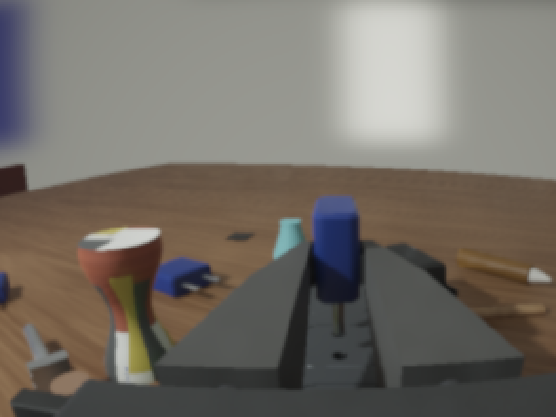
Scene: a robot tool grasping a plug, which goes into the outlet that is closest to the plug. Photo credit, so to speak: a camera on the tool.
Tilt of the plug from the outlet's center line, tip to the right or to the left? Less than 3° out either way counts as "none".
none
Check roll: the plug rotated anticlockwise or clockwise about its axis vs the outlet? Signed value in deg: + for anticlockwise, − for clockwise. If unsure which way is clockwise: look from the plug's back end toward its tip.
0
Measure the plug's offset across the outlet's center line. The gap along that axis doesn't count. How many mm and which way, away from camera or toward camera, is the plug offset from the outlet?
3 mm away from the camera.
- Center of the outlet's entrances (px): (339, 344)
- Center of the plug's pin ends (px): (338, 322)
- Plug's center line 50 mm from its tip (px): (335, 206)
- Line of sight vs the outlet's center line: 60°
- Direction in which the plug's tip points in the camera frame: [0.03, 0.96, 0.27]
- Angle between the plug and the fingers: 90°
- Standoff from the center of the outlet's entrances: 9 mm
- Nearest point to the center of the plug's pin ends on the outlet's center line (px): (339, 326)
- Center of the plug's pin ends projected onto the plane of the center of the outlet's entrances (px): (339, 340)
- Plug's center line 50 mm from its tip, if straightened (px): (335, 206)
